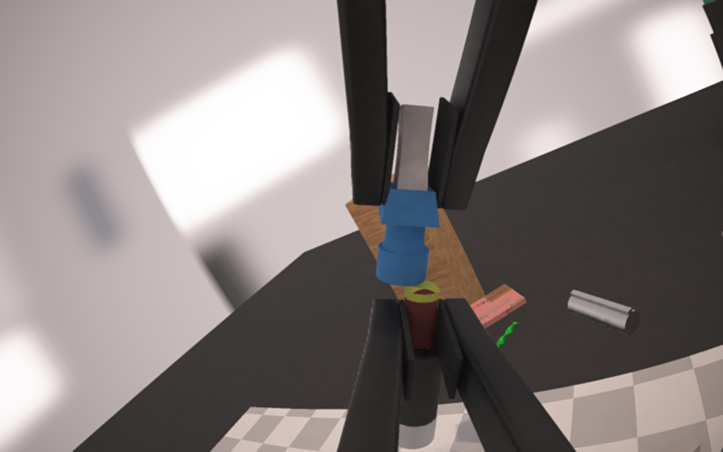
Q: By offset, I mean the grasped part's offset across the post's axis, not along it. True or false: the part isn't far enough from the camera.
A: False
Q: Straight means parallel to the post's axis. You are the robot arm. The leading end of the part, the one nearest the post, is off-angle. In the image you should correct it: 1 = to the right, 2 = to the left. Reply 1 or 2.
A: 1
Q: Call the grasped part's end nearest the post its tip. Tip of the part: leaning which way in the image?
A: Left
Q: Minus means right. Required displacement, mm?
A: -7.1 mm
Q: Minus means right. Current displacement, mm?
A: 7.1 mm
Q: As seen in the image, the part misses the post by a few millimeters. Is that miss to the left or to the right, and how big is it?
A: To the left, 7.1 mm
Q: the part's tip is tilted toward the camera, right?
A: no
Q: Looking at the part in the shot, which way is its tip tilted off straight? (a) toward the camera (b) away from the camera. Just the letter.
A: b
